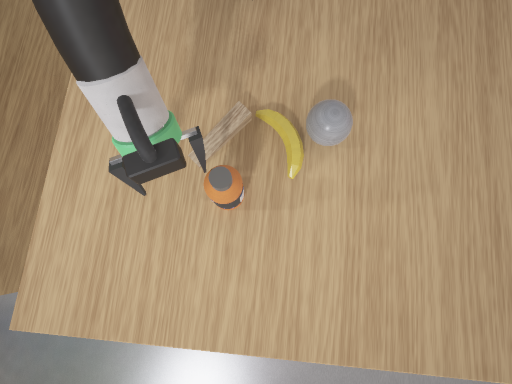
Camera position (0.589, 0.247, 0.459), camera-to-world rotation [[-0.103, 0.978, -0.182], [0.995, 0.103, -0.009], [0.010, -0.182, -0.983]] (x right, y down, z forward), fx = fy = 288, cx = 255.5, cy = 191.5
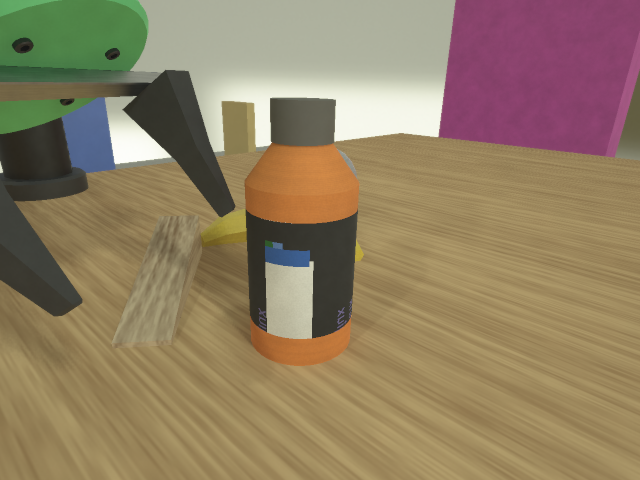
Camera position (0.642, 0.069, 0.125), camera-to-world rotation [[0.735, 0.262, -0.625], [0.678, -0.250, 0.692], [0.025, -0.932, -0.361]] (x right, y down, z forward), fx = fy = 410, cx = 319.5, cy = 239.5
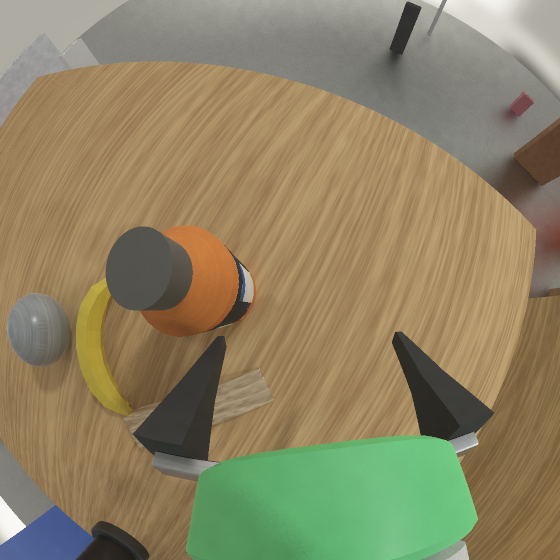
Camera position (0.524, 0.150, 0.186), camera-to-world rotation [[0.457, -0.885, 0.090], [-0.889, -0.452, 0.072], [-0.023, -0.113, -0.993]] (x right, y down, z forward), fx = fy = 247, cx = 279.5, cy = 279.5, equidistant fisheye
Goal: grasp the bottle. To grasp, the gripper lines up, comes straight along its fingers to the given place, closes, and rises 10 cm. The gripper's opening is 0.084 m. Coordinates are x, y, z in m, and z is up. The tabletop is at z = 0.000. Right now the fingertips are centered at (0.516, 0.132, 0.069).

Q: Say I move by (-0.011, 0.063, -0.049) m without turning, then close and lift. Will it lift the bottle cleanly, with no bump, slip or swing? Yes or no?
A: Yes

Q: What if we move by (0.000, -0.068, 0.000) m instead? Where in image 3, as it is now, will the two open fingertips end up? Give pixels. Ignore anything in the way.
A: (348, 400) and (474, 378)

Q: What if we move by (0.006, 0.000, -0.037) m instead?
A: (243, 325) and (373, 323)
